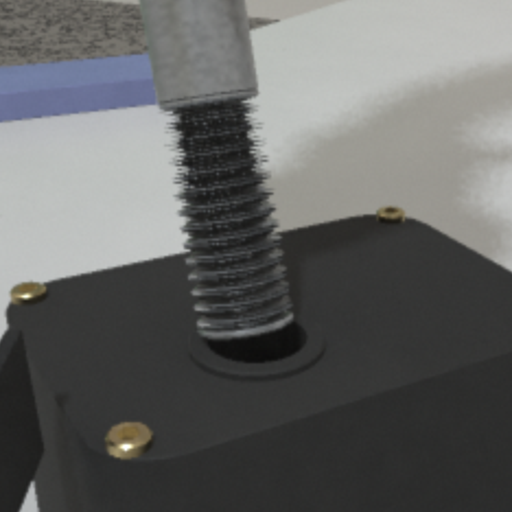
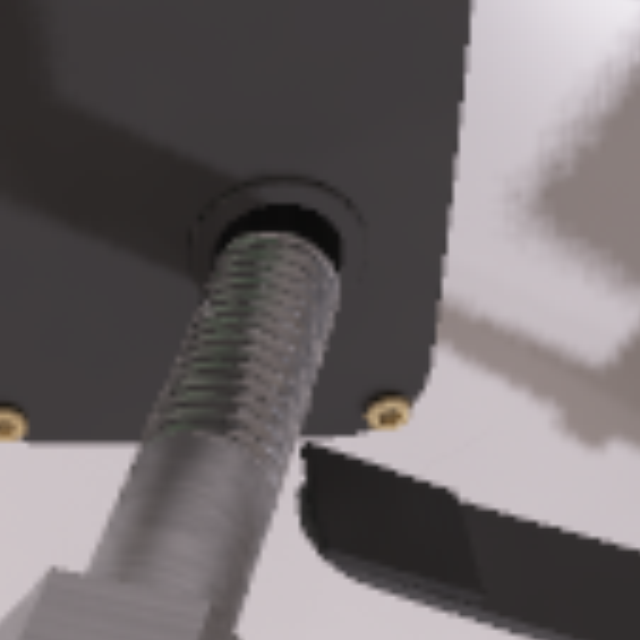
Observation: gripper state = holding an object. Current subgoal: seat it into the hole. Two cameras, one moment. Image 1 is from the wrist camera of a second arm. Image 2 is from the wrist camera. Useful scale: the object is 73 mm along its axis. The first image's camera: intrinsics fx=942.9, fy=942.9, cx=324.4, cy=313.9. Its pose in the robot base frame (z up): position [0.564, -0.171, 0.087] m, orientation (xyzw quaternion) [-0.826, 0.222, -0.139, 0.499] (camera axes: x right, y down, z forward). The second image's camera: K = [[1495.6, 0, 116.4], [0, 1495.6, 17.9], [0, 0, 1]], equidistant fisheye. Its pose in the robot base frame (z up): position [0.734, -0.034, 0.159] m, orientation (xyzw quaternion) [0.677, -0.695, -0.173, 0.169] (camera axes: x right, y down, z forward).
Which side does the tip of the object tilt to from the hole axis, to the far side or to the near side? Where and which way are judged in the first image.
near side
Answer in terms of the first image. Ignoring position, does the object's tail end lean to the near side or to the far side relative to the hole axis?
far side
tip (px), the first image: [246, 327]
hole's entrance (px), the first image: [256, 337]
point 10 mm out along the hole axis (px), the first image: [255, 281]
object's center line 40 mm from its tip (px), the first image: [204, 72]
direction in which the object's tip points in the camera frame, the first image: [0.14, 0.97, 0.22]
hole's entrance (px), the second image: [278, 257]
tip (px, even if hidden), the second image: [278, 280]
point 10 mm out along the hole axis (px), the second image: [285, 308]
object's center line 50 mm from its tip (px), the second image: [166, 583]
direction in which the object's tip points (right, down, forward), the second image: [0.30, -0.46, 0.84]
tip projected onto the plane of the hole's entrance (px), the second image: [276, 268]
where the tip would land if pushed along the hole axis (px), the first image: [247, 339]
